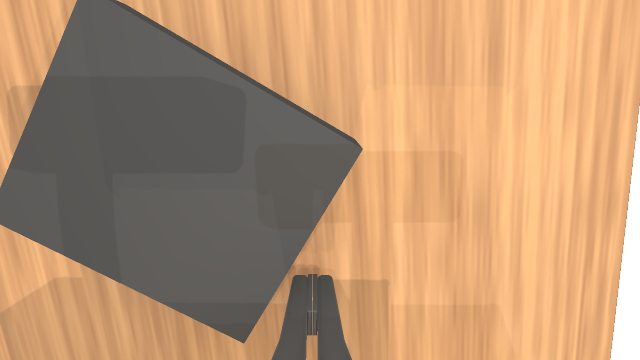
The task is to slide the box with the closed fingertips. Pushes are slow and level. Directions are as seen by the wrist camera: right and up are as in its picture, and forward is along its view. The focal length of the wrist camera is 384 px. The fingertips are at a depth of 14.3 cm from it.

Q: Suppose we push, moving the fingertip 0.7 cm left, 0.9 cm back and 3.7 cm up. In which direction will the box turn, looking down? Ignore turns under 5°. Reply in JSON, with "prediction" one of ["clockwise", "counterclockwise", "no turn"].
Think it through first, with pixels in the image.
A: The push goes from (312, 284) to (291, 186).
In the image, it goes mostly up.
The center of mass is at (185, 175).
The push's line passes right of the center of mass.
Pushing up, right of the center of mass, turns it counterclockwise.
Answer: {"prediction": "counterclockwise"}
